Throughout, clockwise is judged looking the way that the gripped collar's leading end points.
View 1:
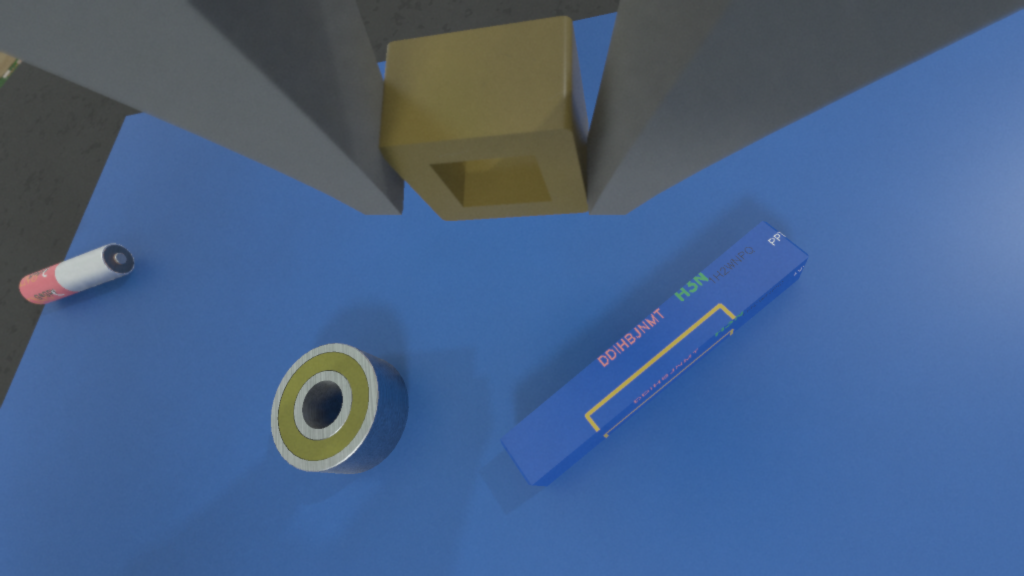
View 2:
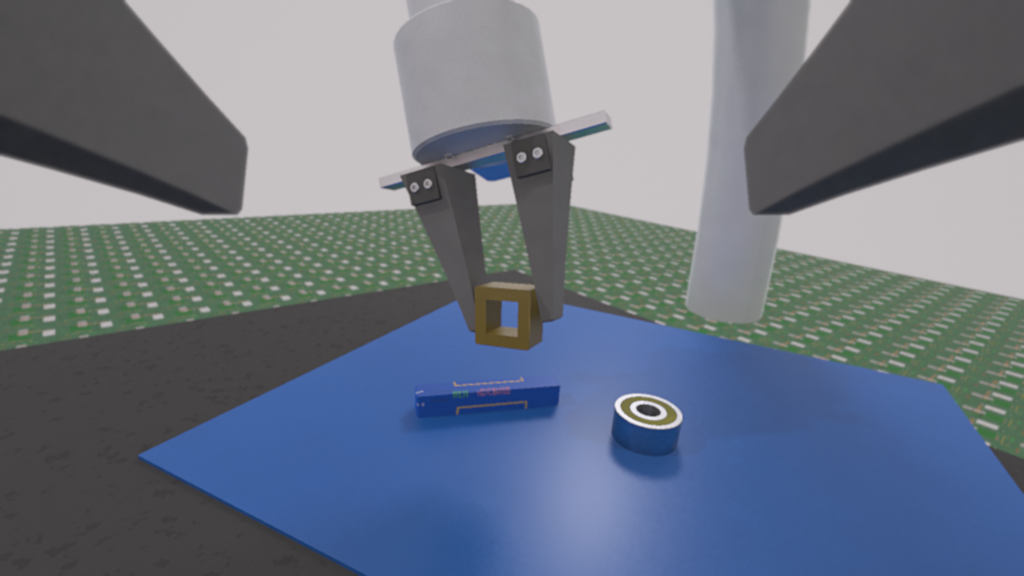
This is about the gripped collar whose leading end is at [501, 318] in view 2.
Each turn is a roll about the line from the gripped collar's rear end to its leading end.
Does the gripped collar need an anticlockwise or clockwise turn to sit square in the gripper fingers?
Clockwise
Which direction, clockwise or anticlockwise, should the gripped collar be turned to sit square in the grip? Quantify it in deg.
13° clockwise
